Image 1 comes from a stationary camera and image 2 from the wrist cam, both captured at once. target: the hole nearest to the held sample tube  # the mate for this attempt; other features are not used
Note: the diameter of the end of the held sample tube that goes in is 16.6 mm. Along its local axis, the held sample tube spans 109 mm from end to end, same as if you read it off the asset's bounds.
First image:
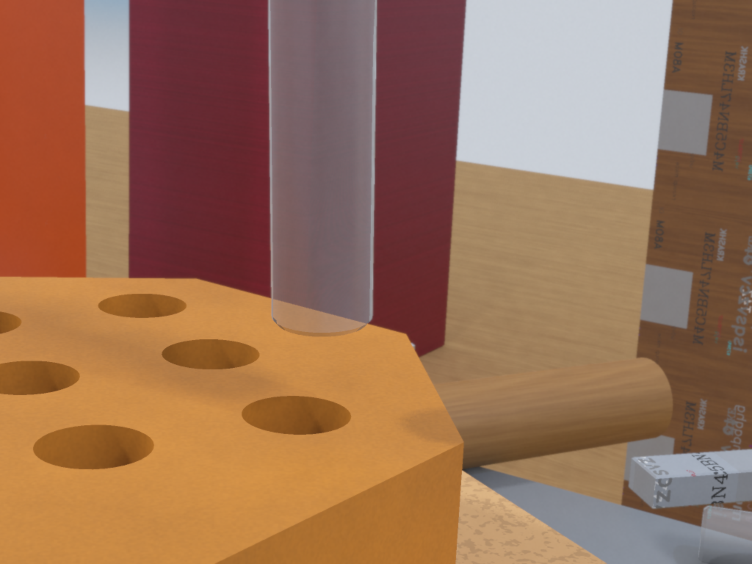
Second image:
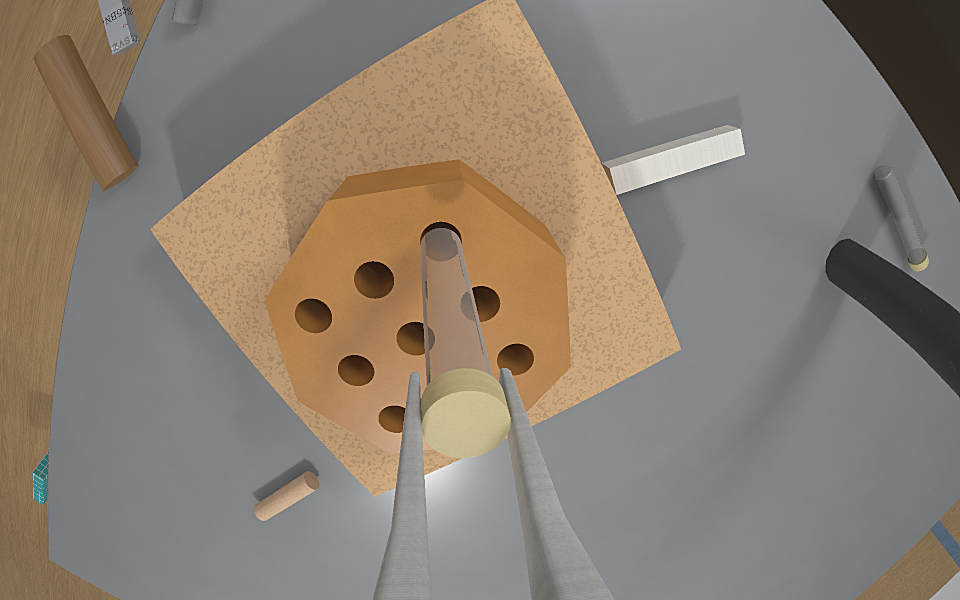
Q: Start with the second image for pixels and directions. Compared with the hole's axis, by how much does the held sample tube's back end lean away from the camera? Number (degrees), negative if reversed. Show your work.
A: If it were straight, the held sample tube would be seen about 19° from end-on
It's seen about 21° from end-on
Its back end leans 21 - 19 = 2° away from the camera, so its leading end points towards the camera
=> 2
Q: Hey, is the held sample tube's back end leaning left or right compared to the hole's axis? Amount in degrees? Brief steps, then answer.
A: Leading end at (440, 246)
50 mm back along its center line: (448, 303)
If it were straight, that would be at (440, 298)
The difference has a component of 8.2 px right
At about 3.15 px/mm, that's 8.2 / 3.15 = 2.6 mm
Its back end leans asin(2.6 / 50) = 3° that way, so its leading end points left
=> Right, 3°
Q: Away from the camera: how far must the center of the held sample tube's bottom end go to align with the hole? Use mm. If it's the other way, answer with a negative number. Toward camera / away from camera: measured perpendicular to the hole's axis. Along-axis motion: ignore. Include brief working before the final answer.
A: The second image: leading end at (440, 246), hole at (440, 241)
The first image: leading end at (321, 321), hole at (296, 414)
Let g be the gap along the axis, d the offset away from the second image's camera, and s the offset to the right in the second image
s ≈ 0.0 mm
In the second image it looks 1.9 mm out along the axis: 0.32 g + 0.95 d = 1.9
In the first image it looks 15.4 mm out along the axis: 0.94 g + 0.02 d - 0.35 s = 15.4
Solving: g = 16.5 mm, d = -3.5 mm
=> 3.5
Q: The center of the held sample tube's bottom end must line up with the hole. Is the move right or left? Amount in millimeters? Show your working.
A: Leading end at (440, 246), hole at (440, 241)
Gap along the axis ≈ 16.5 mm
Pushed straight in, it lands at (440, 233)
Its miss has a component of 0.1 px left
Scale that way ≈ 2.3 px/mm
Offset = 0.1 / 2.3 = 0.0 mm
=> 0.0 mm
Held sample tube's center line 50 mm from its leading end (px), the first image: (322, 13)
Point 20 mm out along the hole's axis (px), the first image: (300, 299)
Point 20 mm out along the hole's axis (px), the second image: (440, 257)
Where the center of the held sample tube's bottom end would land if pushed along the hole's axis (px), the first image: (318, 415)
